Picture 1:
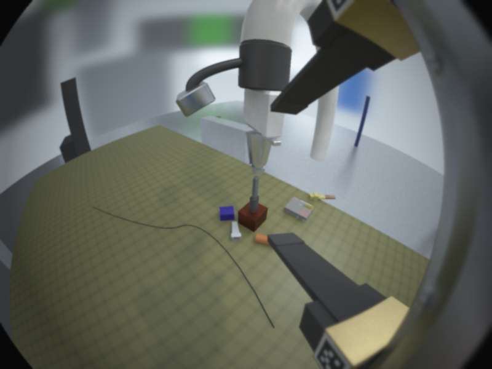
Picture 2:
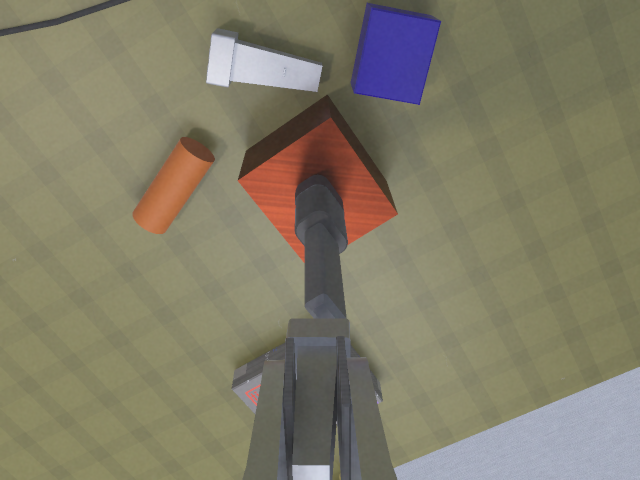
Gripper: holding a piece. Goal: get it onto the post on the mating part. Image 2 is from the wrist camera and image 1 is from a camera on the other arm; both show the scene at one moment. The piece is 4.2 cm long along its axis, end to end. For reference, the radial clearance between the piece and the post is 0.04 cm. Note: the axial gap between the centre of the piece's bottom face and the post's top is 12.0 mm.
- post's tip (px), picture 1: (256, 176)
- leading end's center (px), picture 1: (258, 171)
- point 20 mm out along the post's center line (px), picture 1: (257, 166)
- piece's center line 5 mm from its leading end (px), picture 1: (258, 168)
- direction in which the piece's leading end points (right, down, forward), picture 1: [0.02, 0.76, 0.65]
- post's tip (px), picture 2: (326, 317)
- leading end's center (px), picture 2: (319, 351)
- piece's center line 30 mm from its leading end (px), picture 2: (314, 440)
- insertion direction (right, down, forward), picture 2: [-0.03, -0.45, 0.89]
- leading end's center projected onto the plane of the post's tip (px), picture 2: (318, 322)
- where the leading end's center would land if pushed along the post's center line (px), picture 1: (257, 177)
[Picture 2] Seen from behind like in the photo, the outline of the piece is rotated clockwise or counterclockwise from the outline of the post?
clockwise
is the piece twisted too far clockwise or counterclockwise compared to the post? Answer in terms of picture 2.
clockwise
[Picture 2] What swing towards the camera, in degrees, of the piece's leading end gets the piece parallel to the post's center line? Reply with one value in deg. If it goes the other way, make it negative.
4.8
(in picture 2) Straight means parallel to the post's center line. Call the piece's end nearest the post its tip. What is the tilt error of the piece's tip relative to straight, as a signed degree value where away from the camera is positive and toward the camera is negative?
+4.8°
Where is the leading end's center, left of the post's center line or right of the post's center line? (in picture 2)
left
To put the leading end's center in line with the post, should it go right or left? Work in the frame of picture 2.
right
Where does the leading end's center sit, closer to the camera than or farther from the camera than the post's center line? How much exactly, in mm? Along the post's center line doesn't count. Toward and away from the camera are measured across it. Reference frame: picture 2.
farther, 1 mm
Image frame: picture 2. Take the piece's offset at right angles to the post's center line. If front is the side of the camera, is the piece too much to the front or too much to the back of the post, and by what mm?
Too much to the back, 1 mm.
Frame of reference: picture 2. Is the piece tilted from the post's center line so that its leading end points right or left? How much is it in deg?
right, 3.1°
